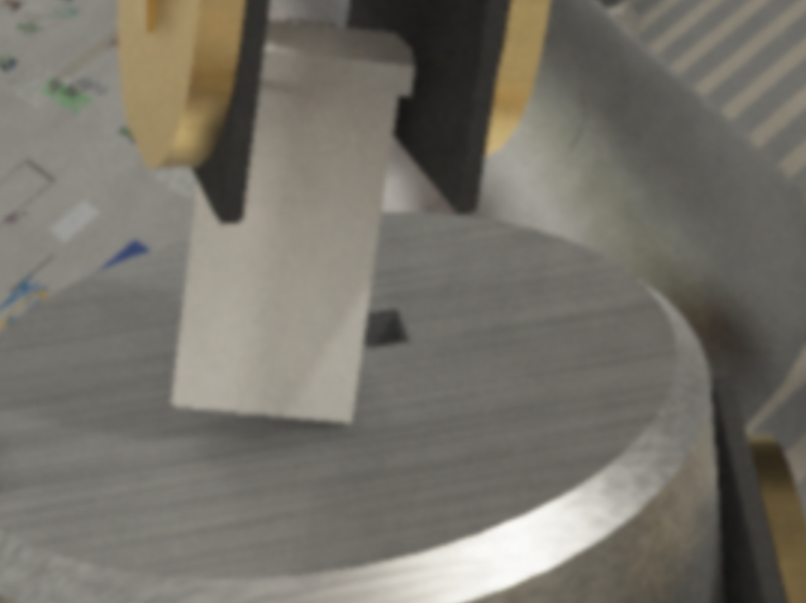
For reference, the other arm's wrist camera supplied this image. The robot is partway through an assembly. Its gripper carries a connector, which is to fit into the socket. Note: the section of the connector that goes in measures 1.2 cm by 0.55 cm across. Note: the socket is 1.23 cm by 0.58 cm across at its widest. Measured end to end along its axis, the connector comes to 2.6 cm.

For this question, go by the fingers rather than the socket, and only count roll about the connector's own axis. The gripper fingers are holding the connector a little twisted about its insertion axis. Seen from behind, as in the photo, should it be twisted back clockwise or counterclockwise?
Counterclockwise

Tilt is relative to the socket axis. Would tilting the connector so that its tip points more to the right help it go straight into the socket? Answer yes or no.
yes

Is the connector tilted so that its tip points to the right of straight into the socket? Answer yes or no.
no

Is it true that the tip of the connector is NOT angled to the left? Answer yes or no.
no

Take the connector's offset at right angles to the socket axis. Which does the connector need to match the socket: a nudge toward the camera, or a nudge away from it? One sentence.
It needs a nudge away from the camera.

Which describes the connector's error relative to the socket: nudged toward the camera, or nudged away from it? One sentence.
It's nudged toward the camera.

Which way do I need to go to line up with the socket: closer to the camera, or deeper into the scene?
Deeper into the scene.

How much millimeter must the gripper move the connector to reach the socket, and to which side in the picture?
4.7 mm to the right

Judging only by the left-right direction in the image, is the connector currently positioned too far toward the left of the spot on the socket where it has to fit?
Yes

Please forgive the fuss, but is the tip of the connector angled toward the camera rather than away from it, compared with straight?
No

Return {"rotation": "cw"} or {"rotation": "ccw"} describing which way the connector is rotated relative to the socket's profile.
{"rotation": "cw"}

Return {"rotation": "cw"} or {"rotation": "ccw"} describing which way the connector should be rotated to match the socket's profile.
{"rotation": "ccw"}

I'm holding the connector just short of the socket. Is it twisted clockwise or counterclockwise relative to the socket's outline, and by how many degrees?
Clockwise, 6.7 degrees.
